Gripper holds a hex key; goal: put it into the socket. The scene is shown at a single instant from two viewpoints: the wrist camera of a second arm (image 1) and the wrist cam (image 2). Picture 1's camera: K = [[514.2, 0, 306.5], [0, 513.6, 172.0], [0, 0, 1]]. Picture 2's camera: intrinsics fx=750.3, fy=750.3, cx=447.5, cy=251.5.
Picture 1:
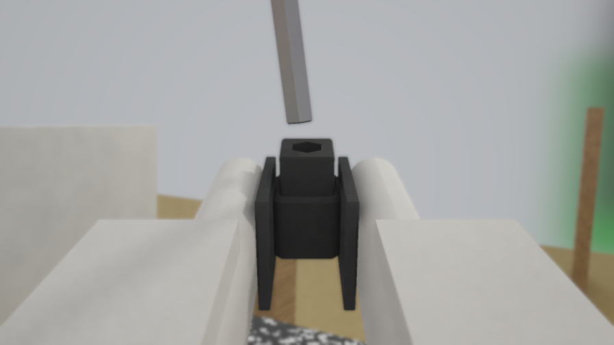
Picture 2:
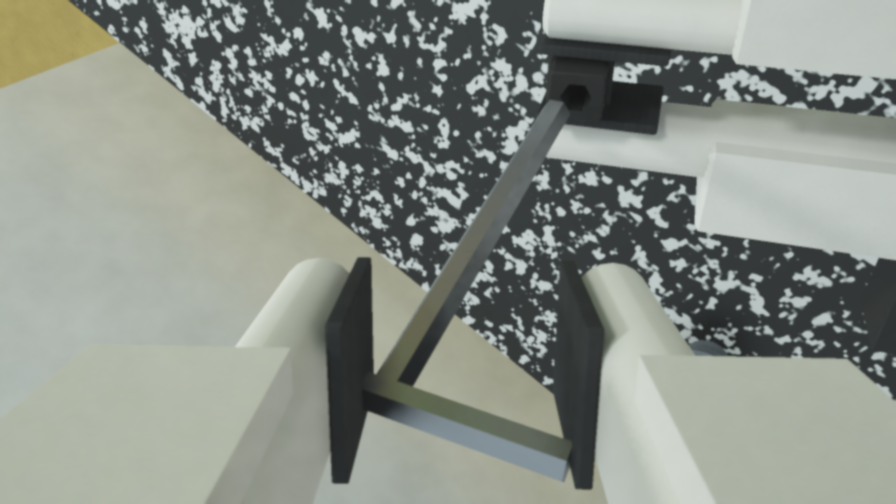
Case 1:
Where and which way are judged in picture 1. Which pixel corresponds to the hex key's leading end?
(300, 122)

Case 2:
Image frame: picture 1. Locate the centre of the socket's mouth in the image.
(306, 147)

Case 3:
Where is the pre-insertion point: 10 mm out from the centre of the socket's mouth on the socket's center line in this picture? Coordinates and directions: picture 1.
(306, 102)

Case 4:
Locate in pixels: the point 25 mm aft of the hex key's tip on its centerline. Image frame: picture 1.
(285, 4)

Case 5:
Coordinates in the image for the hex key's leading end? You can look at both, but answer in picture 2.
(556, 110)

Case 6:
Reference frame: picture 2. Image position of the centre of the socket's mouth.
(575, 97)

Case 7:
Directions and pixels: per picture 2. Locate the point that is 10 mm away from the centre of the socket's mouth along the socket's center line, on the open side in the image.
(571, 117)

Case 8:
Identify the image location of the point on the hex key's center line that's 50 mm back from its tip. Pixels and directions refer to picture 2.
(470, 253)

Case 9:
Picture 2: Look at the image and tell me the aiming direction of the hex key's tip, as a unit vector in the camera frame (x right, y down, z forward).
[0.41, -0.64, 0.65]

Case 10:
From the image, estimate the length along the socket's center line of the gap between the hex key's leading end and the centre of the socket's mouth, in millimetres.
4.4 mm

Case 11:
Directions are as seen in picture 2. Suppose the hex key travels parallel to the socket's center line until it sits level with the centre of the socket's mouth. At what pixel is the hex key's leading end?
(558, 102)

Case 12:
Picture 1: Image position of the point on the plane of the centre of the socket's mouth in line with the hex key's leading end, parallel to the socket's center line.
(300, 141)

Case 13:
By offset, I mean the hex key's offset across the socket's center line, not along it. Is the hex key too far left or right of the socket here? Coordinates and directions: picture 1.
left

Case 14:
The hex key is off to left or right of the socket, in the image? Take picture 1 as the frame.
Left

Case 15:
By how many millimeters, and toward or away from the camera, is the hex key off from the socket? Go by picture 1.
3.8 mm away from the camera.

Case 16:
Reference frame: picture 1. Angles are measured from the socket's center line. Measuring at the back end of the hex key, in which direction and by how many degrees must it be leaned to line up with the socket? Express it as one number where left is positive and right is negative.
-7°

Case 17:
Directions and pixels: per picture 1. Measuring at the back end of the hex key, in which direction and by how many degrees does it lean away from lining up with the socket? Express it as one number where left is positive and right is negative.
+7°

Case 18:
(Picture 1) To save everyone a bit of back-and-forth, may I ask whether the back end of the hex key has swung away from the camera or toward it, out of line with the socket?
Away

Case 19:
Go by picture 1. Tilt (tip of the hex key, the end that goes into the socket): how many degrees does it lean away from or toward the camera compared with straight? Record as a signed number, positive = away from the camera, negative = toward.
-12°

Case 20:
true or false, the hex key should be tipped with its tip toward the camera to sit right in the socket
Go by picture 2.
false

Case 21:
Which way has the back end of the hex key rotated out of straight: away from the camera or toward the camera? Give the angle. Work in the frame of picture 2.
Away from the camera, 9°
